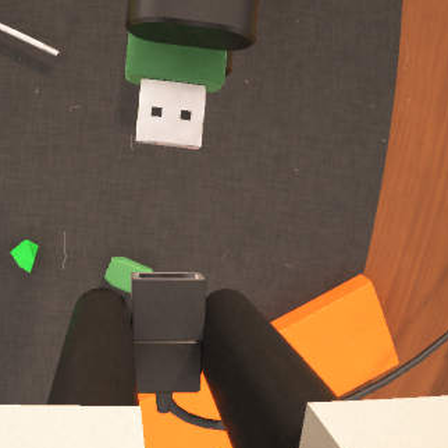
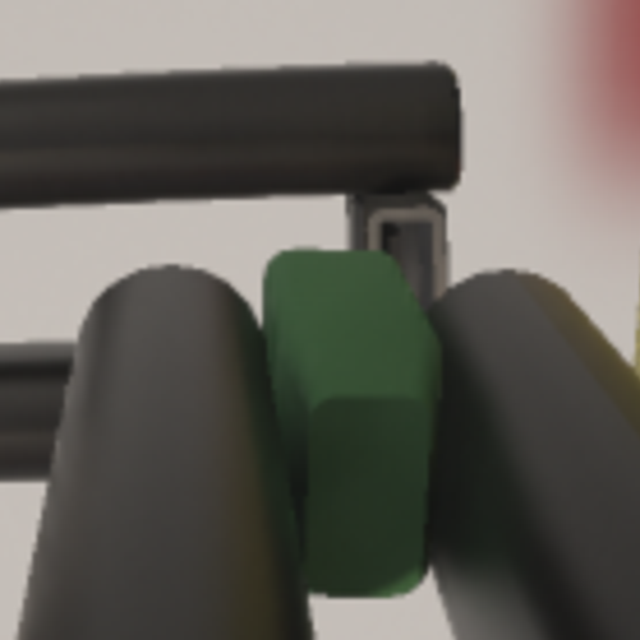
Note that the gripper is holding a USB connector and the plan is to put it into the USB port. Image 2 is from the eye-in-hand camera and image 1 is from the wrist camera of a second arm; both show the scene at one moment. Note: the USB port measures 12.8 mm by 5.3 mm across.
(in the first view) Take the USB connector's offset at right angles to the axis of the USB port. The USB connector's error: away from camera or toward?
Toward the camera.

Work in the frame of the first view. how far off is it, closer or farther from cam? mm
closer, 10.4 mm

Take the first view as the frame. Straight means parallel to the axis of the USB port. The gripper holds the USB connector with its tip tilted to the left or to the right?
The tip is tilted to the left.

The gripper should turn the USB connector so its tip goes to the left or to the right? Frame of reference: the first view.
So the tip goes to the right.
